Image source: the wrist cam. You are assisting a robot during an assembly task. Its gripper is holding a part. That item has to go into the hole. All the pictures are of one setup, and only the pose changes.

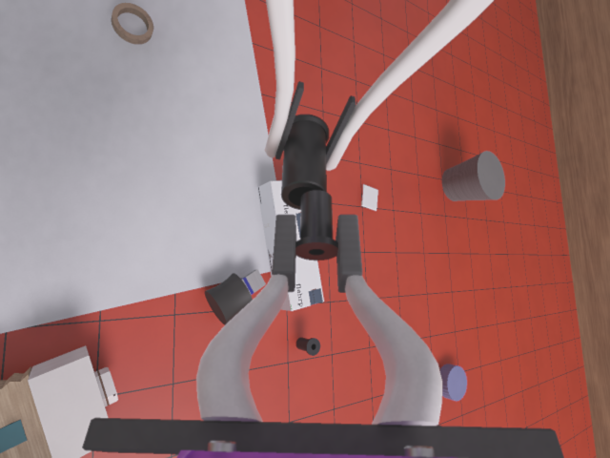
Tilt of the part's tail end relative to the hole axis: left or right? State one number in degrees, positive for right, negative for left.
0.0

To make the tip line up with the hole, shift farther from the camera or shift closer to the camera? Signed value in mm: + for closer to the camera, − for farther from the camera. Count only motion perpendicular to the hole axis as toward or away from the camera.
-1.8

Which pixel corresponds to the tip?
(316,198)

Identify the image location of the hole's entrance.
(304,197)

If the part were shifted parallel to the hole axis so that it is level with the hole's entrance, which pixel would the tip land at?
(316,193)

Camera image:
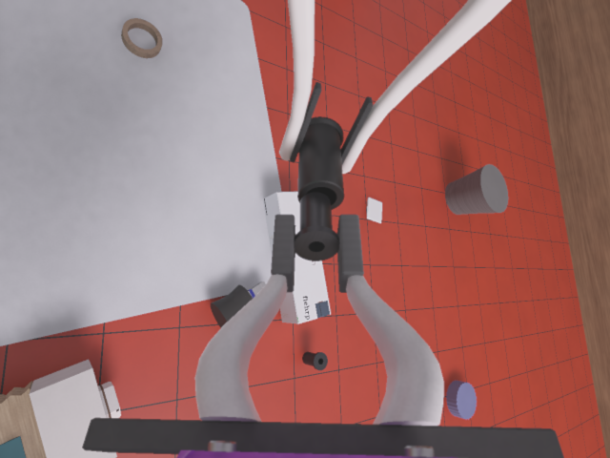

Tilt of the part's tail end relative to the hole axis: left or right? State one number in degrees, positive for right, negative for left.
1.0

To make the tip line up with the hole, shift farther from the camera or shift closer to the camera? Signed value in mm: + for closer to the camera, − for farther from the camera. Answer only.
1.7

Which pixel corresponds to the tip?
(315,203)

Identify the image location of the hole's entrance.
(320,197)

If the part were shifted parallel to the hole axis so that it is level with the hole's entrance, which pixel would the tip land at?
(315,201)
